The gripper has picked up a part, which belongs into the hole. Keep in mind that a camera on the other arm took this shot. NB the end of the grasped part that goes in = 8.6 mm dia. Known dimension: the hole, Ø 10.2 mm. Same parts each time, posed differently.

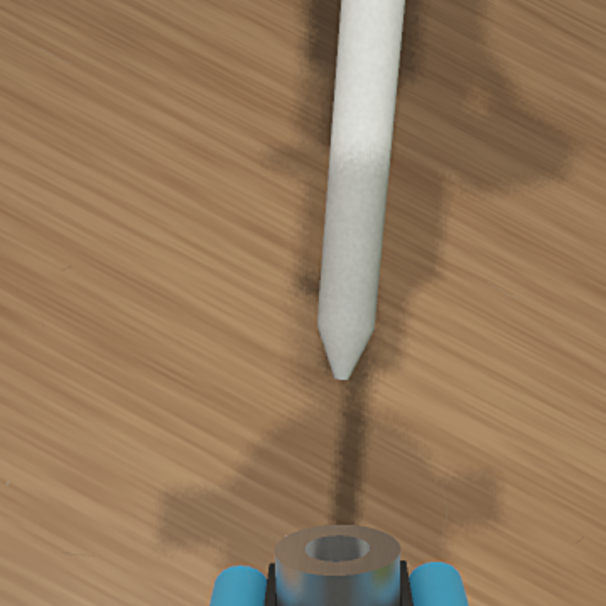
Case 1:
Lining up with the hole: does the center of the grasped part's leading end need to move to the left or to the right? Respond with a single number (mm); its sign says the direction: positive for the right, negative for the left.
-1.1
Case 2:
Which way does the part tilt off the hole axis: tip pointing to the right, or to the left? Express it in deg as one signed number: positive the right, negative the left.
-6
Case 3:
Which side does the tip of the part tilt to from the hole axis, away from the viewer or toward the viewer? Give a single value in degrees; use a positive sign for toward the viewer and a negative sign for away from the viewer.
5

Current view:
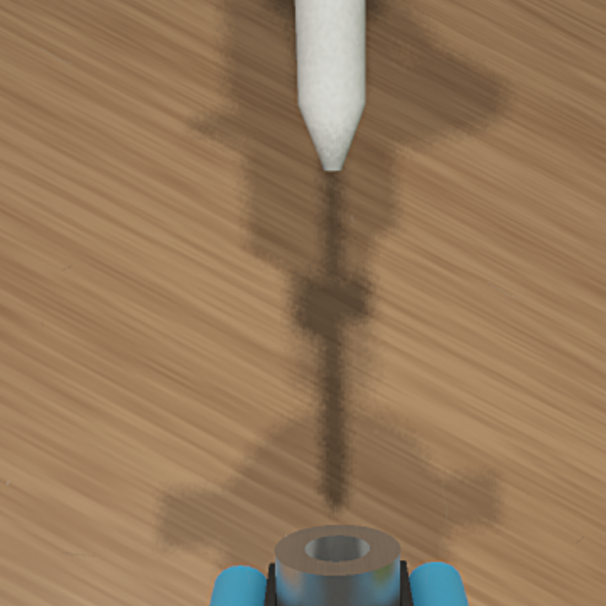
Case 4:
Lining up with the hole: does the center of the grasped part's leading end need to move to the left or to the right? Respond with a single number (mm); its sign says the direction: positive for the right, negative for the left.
-0.4
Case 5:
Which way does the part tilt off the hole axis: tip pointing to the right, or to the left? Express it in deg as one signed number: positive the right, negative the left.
0
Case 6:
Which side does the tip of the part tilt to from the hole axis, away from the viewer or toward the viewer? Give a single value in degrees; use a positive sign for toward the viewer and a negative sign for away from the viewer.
0

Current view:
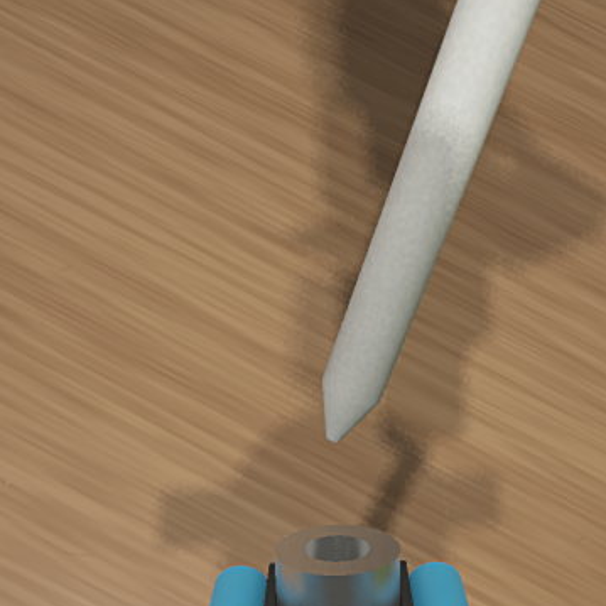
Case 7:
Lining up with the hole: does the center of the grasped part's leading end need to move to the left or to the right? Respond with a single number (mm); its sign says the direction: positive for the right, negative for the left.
0.3
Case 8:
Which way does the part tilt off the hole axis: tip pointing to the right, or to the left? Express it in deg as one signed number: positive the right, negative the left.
-20
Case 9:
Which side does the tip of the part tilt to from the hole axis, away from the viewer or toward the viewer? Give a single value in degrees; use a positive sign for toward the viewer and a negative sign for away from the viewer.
-8

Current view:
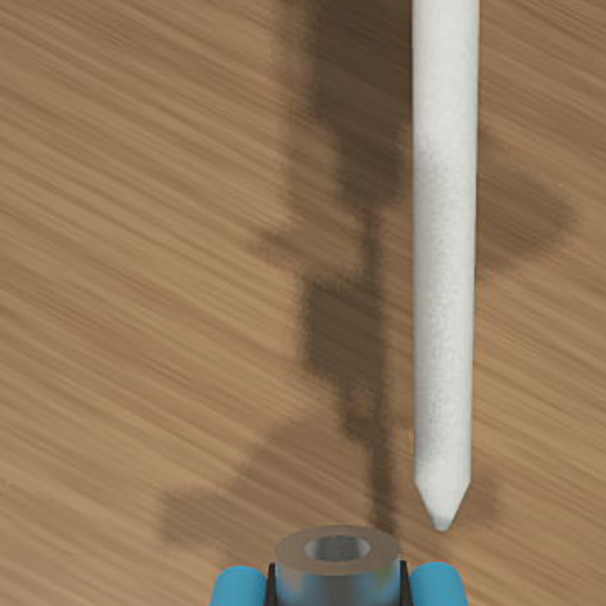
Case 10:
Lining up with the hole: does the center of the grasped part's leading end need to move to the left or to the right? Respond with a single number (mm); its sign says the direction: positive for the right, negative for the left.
-16.1
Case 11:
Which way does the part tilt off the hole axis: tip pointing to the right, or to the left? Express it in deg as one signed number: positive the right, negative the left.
1
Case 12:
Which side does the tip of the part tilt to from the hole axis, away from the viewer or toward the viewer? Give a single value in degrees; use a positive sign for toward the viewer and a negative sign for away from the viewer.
4

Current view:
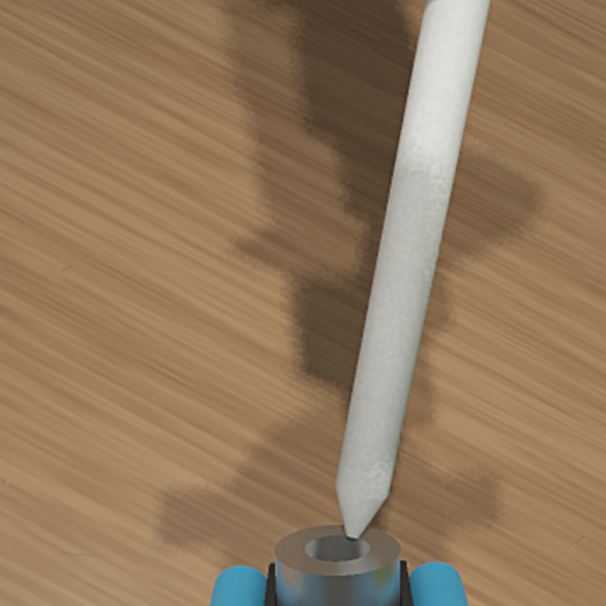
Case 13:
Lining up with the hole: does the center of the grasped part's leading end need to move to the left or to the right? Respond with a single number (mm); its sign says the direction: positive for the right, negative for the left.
-2.4
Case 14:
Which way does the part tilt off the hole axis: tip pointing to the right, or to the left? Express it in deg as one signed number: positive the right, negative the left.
-11
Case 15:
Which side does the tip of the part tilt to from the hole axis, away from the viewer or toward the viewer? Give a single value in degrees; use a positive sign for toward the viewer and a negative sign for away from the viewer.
5

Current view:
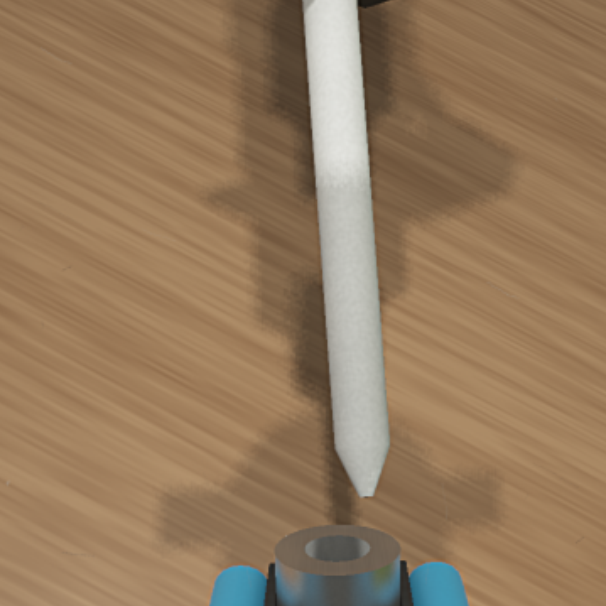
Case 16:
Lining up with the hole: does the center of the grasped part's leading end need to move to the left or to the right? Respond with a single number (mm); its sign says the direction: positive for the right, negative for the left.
-4.6
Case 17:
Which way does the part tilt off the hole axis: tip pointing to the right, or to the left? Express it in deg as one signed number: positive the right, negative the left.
3
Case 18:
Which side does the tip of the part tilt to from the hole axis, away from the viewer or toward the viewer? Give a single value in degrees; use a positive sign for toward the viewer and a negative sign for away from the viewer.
21

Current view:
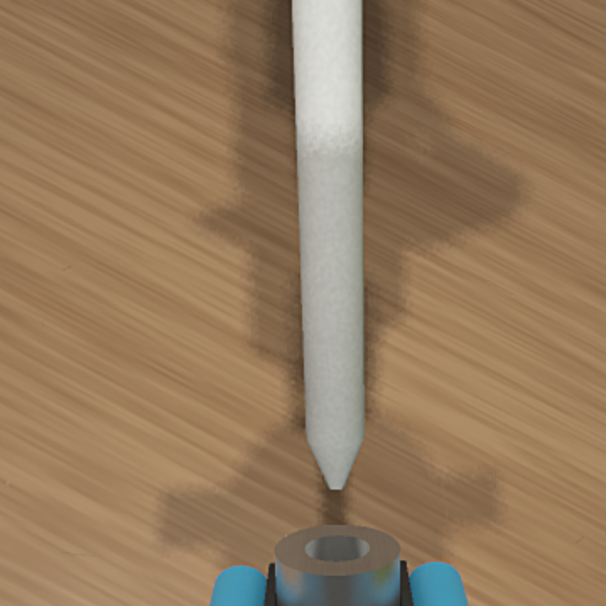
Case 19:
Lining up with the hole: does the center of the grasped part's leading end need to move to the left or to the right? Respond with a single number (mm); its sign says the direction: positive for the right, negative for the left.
0.0
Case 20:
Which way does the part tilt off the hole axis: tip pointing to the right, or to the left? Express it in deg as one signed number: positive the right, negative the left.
0
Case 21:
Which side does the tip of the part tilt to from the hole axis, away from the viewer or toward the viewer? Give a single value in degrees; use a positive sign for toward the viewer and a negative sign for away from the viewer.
0

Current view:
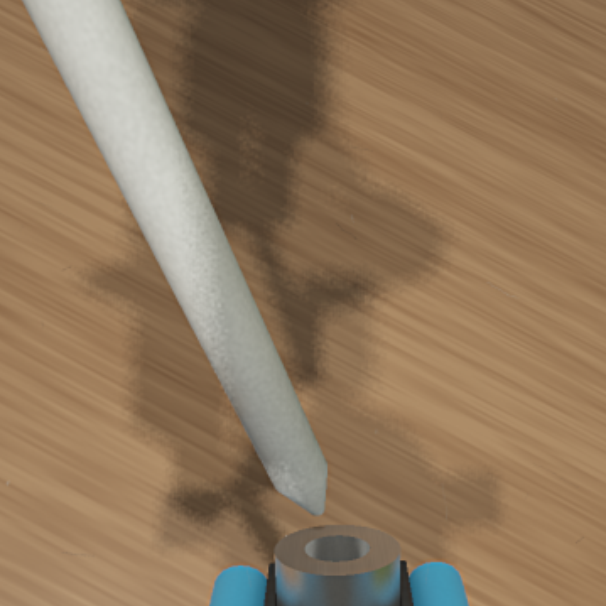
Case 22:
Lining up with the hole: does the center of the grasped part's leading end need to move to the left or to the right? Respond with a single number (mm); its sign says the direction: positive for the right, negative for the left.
2.8
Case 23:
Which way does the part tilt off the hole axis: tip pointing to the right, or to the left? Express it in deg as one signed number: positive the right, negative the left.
18
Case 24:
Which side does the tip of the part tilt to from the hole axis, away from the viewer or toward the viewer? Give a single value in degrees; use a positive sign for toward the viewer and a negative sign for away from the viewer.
-21
